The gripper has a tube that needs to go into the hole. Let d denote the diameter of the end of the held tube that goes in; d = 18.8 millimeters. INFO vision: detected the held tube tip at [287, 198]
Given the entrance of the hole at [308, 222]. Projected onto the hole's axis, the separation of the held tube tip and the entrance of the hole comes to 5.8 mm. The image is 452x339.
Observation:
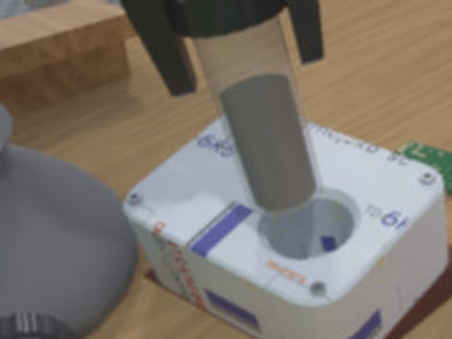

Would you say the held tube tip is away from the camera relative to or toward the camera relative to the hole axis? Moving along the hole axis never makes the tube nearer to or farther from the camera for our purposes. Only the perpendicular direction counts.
away
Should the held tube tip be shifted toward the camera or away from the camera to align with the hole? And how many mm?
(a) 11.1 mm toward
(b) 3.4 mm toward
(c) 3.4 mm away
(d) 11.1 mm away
b
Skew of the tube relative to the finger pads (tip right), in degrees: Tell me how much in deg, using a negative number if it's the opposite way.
0.0
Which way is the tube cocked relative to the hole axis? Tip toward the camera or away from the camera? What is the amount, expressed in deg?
toward, 12.9°
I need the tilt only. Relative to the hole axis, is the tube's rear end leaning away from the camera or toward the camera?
away
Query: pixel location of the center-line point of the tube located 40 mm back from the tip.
[235, 26]
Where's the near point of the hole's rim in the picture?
[317, 252]
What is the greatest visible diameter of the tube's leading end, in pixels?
69 px
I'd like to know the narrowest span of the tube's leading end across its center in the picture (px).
31 px
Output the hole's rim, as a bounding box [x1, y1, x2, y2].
[264, 192, 353, 253]
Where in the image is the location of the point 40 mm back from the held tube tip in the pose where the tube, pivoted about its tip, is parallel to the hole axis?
[243, 42]
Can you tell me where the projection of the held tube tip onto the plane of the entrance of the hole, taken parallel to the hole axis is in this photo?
[292, 216]
